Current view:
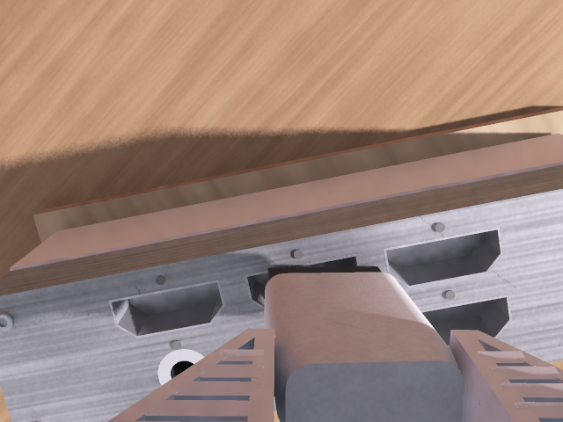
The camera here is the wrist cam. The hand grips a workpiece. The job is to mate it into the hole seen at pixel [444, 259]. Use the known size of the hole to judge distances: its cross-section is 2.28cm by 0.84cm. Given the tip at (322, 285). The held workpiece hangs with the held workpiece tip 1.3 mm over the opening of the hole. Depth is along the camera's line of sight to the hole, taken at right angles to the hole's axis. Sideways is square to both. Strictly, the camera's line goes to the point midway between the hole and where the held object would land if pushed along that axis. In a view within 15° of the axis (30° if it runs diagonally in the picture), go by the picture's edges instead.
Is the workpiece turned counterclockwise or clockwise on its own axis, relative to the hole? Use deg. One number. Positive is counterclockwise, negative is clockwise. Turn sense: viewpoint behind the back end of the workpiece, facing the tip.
-12
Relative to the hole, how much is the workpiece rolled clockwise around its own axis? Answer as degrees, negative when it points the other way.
12
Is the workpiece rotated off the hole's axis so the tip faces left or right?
Left
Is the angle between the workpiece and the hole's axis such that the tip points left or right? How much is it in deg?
Left, 5 degrees
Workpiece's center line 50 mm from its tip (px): (373, 403)
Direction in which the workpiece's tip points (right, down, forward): [-0.08, -0.21, 0.98]
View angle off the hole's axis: 22 degrees
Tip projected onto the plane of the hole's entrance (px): (322, 283)
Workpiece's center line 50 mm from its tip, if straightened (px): (339, 413)
